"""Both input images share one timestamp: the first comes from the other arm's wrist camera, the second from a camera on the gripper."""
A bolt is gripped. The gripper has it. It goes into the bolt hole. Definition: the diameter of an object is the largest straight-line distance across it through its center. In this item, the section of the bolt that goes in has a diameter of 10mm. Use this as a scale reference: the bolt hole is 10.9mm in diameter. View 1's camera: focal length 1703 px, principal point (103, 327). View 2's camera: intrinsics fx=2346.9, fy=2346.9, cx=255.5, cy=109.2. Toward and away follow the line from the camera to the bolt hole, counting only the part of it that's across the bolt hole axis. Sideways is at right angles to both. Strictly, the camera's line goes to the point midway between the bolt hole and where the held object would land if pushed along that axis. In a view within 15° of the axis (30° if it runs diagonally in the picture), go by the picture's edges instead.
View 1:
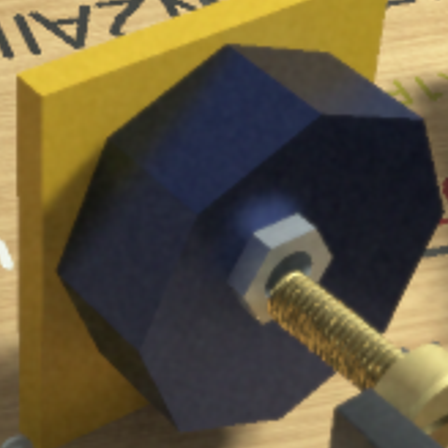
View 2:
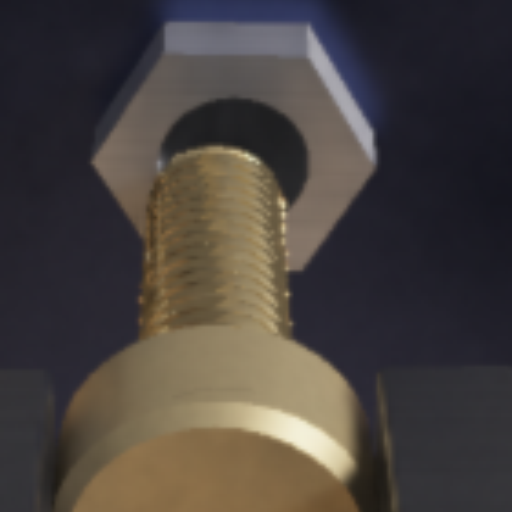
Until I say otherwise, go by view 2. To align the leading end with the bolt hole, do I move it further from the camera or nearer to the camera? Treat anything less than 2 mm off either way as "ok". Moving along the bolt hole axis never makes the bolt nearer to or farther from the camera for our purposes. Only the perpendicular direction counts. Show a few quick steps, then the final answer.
View 2: leading end at (214, 203), bolt hole at (233, 164)
View 1: leading end at (286, 294), bolt hole at (288, 277)
Let g be the gap along the axis, d the offset away from view 2's camera, and s the offset to the right in view 2
s ≈ -1.3 mm
In view 2 it looks 2.8 mm out along the axis: 0.49 g + 0.87 d + 0.01 s = 2.8
In view 1 it looks 1.7 mm out along the axis: 0.83 g + 0.42 d + 0.36 s = 1.7
Solving: g = 1.4 mm, d = 2.5 mm
So: nearer

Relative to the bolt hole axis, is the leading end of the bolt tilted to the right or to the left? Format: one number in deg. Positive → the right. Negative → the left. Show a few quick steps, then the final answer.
Leading end at (214, 203)
30 mm back along its center line: (215, 449)
If it were straight, that would be at (207, 454)
The difference has a component of 7.5 px to the right
At about 16.55 px/mm, that's 7.5 / 16.55 = 0.5 mm
Its rear end leans asin(0.5 / 30) = 1° that way, so its leading end points to the left
So: -1
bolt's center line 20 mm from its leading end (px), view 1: (361, 355)
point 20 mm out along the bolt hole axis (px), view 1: (362, 339)
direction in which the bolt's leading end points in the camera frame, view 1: [-0.59, -0.54, 0.60]
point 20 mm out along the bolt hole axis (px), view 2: (231, 317)
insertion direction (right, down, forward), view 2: [0.00, -0.47, 0.88]
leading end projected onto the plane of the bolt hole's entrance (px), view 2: (214, 194)
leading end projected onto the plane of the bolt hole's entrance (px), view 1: (281, 290)
